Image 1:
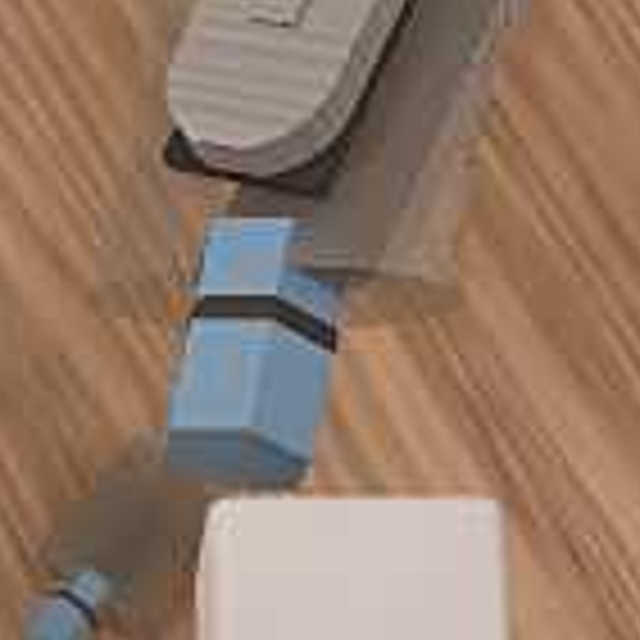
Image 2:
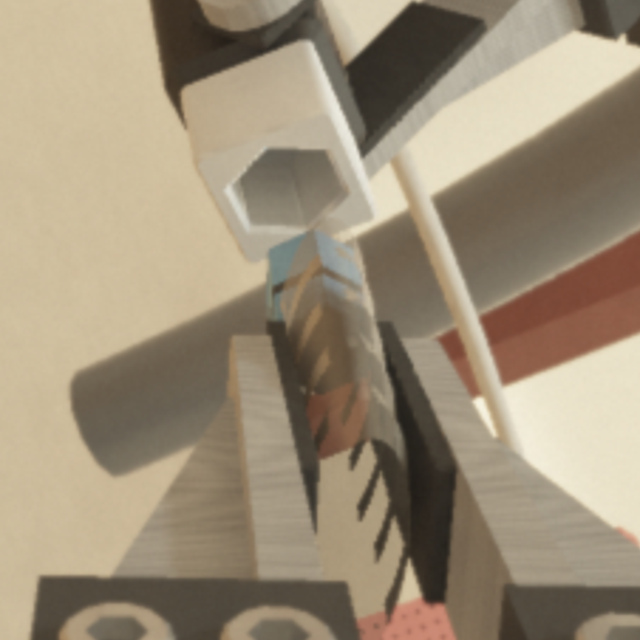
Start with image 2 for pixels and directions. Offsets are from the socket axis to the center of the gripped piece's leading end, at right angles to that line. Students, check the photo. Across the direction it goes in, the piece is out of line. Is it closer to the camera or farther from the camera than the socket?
Farther
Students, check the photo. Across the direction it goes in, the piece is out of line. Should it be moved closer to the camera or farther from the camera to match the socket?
Closer
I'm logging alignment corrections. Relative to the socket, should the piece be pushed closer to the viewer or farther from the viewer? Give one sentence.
It should be pushed closer to the viewer.
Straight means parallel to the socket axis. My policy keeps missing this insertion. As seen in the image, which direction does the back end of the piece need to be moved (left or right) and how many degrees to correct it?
Right, 3 degrees
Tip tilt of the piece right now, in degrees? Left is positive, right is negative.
-3°
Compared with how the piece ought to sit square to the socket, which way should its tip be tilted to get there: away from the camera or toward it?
Toward it
